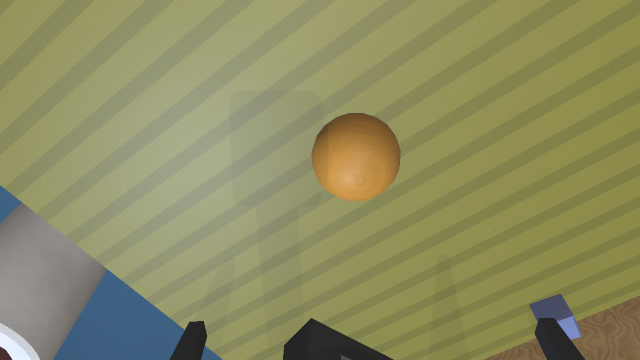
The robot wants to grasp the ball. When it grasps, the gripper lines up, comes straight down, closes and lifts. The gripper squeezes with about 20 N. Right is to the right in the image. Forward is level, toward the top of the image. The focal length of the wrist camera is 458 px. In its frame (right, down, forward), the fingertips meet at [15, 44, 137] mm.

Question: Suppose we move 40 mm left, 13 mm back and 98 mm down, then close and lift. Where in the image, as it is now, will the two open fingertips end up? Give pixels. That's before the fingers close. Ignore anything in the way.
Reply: [174, 190] and [372, 186]

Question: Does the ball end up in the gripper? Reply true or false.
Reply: false
